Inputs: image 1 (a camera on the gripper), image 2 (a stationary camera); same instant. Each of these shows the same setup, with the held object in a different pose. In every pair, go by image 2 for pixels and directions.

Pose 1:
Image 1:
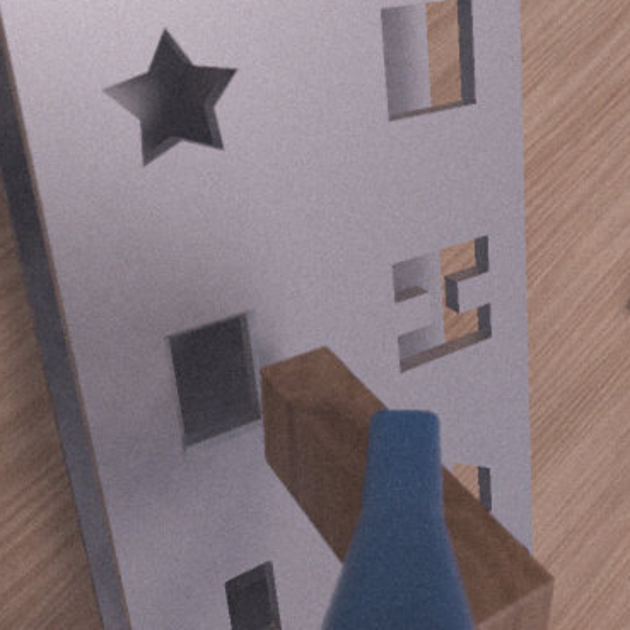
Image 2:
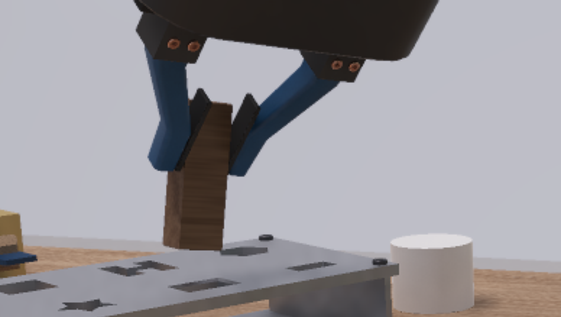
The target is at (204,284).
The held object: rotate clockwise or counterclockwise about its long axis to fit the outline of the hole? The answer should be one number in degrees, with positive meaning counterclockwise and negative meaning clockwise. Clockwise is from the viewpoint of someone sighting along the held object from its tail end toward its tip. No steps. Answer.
0
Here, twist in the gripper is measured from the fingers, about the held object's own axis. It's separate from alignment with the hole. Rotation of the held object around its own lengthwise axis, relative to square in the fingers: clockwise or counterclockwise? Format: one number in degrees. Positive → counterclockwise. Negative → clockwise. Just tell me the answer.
0
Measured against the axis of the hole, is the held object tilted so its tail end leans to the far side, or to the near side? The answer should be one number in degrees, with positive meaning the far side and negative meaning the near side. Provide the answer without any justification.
+5
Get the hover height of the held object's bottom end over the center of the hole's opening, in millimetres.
13.3

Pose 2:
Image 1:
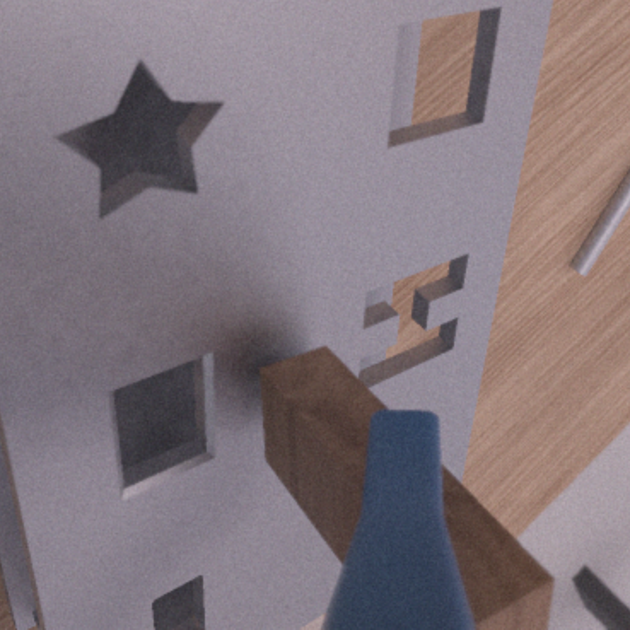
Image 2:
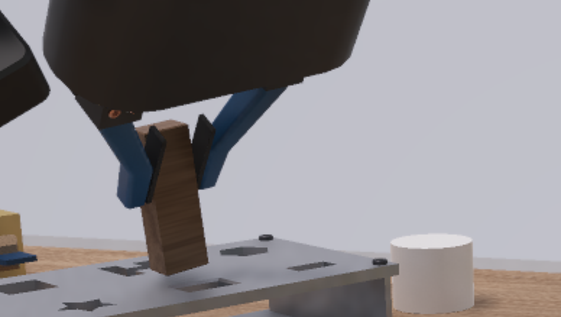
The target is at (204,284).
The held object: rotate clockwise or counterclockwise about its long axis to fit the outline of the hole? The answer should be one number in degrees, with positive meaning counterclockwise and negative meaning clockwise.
0
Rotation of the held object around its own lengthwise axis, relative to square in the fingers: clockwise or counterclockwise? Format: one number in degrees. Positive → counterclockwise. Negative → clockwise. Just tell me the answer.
0
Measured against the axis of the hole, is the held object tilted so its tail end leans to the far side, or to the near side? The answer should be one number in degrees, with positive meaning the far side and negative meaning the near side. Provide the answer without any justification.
-7
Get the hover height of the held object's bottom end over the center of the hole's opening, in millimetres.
3.8

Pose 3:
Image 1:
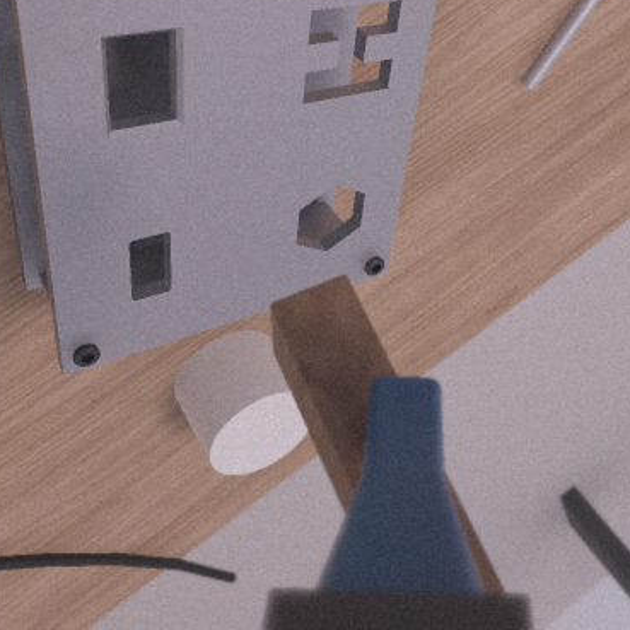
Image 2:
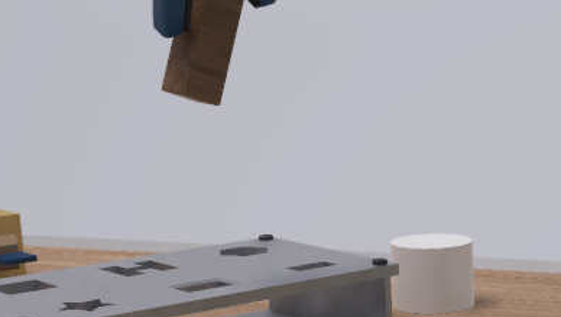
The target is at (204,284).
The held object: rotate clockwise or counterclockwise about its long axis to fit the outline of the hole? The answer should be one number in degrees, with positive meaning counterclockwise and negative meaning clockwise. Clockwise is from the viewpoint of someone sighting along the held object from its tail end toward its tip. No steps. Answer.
-13
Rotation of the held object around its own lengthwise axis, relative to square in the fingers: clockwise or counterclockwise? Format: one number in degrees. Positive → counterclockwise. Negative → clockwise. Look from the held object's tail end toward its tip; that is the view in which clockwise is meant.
+13
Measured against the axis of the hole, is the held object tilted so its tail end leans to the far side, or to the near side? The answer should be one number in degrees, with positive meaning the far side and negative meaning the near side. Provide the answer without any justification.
+9
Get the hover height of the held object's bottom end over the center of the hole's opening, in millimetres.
72.0

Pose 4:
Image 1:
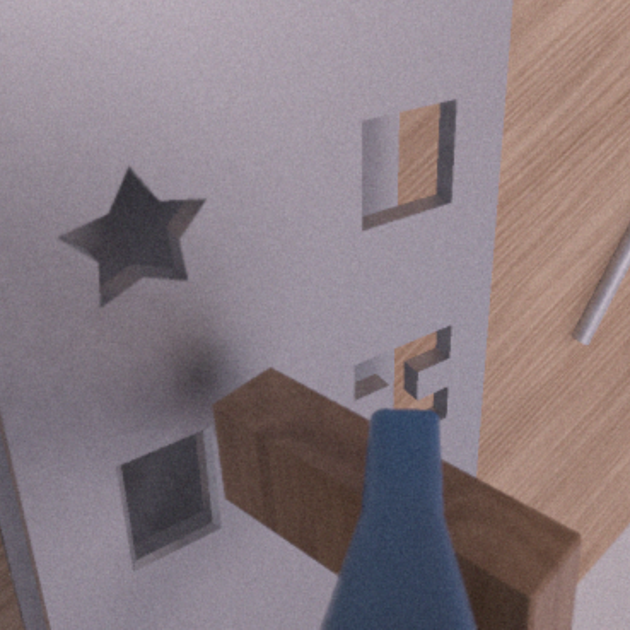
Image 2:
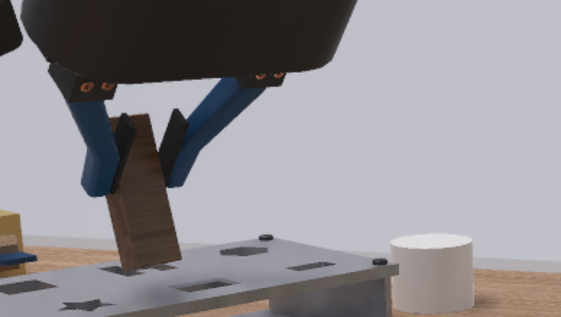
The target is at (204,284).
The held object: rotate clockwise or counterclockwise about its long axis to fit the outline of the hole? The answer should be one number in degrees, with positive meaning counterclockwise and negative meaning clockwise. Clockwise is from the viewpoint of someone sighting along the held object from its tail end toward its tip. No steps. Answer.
-2
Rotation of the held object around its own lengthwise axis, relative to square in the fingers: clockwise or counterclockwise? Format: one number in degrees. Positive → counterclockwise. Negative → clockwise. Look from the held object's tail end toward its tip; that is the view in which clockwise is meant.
+1
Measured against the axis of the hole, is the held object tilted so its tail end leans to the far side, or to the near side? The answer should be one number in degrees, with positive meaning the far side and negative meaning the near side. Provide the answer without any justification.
+12
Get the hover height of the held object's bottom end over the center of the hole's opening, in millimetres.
8.6
